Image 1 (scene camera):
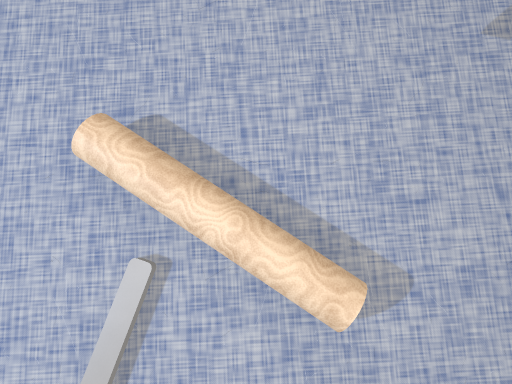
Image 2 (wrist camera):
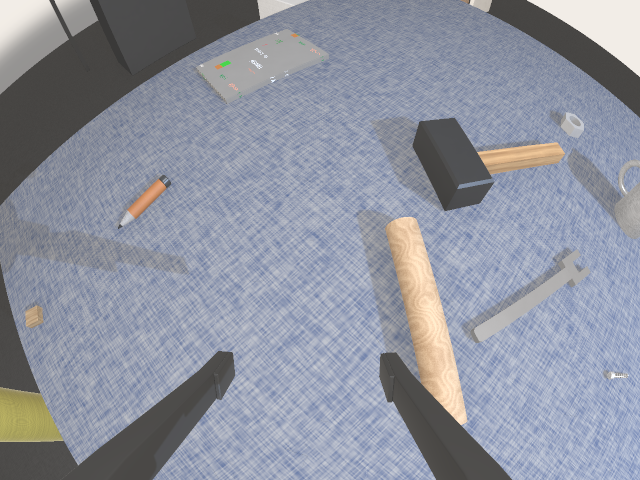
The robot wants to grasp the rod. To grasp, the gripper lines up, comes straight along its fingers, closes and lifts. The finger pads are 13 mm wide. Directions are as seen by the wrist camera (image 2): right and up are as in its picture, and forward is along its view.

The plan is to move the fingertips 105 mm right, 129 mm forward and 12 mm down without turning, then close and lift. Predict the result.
It's held firmly, and lifts cleanly.

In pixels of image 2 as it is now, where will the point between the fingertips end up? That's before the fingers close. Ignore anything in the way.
(427, 320)

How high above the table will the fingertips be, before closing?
17 mm

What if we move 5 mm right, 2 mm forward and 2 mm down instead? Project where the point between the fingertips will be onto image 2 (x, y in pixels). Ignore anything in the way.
(317, 367)

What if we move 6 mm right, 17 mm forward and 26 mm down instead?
(318, 396)

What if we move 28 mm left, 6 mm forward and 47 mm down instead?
(256, 435)

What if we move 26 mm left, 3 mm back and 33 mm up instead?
(249, 301)

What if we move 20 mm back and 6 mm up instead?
(303, 371)

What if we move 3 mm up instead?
(306, 361)

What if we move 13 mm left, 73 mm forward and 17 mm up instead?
(291, 304)

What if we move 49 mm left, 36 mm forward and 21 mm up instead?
(226, 307)
